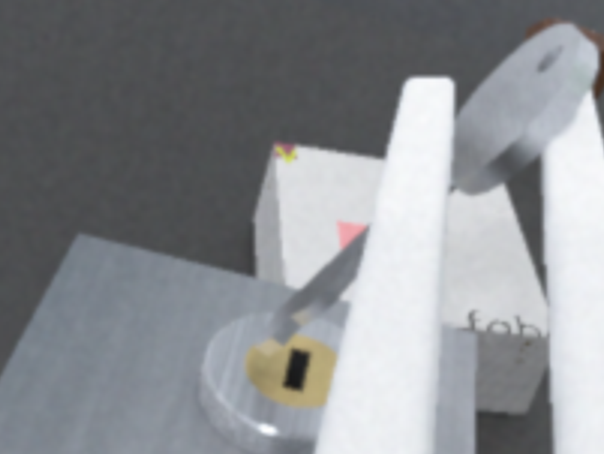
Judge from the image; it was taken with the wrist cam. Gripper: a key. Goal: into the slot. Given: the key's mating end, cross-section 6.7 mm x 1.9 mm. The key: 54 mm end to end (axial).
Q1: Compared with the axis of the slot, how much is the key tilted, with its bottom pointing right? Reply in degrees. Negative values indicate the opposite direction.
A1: -26.6
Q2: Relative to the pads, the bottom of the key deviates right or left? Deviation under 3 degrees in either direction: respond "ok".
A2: Left
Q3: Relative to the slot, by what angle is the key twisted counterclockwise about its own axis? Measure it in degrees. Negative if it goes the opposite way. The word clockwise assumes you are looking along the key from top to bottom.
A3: 0.0
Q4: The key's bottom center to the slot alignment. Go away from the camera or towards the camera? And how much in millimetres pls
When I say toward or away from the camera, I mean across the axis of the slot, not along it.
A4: 0.4 mm away
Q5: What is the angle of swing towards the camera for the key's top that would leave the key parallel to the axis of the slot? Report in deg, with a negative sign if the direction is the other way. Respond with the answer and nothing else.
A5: 7.4
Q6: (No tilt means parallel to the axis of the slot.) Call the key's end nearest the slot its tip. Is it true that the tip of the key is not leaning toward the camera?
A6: No
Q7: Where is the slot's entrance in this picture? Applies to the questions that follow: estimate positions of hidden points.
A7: (297, 369)
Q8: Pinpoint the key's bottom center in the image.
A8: (262, 347)
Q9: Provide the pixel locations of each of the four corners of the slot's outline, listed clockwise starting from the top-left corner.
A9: (291, 347), (311, 352), (303, 393), (281, 388)
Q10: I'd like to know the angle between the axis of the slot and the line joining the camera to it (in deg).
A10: 48.6
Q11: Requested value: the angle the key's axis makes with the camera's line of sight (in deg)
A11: 60.0
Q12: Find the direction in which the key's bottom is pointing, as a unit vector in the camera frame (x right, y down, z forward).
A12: [-0.71, 0.66, 0.25]
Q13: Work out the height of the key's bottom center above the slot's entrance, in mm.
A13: 2.3
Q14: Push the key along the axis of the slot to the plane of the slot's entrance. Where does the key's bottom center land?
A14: (258, 362)
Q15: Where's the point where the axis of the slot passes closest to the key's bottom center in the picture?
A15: (301, 355)
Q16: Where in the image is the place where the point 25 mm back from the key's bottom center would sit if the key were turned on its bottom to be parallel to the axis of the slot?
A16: (312, 177)
